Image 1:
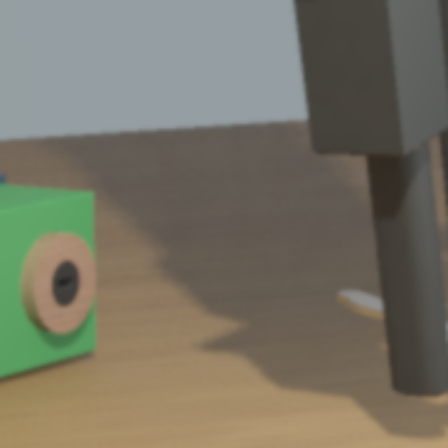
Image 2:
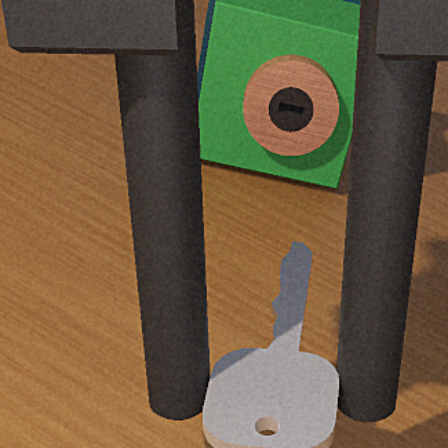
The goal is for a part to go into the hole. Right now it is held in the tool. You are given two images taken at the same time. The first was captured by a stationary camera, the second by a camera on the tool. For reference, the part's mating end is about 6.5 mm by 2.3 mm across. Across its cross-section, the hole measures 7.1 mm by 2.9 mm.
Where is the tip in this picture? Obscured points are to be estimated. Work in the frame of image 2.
[297, 246]
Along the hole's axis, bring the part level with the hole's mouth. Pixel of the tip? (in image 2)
[294, 92]
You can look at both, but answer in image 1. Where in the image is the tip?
[339, 296]
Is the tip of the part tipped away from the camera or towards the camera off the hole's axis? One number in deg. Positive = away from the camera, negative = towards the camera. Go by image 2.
-9
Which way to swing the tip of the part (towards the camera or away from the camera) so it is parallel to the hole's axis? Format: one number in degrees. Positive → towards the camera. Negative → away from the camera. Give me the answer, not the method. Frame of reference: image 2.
-9
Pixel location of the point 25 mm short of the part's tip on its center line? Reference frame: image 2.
[283, 334]
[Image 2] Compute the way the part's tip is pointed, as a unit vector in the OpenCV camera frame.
[0.11, -0.75, 0.65]
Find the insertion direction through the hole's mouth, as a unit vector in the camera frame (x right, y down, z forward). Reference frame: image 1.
[-0.77, -0.16, 0.61]
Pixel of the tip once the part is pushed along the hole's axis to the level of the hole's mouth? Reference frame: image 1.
[64, 265]
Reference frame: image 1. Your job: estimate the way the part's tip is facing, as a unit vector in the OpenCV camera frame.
[-0.72, -0.35, 0.60]
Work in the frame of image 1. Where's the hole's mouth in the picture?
[65, 283]
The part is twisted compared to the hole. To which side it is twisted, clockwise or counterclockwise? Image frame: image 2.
Counterclockwise
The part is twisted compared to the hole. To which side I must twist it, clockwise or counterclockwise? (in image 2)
Clockwise
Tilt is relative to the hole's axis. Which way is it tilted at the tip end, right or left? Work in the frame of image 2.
right
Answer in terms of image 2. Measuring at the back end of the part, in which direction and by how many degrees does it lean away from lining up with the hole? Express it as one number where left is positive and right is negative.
+7°
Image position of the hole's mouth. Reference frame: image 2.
[291, 109]
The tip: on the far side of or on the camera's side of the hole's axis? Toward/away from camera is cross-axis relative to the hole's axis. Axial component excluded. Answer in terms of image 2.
Camera's side
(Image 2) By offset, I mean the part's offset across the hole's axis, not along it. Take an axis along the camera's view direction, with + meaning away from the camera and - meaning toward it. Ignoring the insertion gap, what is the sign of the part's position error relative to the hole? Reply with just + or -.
-
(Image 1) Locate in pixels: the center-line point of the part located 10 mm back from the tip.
[373, 308]
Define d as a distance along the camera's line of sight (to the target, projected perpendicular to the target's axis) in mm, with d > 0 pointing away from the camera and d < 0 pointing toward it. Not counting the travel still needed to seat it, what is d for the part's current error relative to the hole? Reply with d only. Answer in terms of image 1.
-1.2
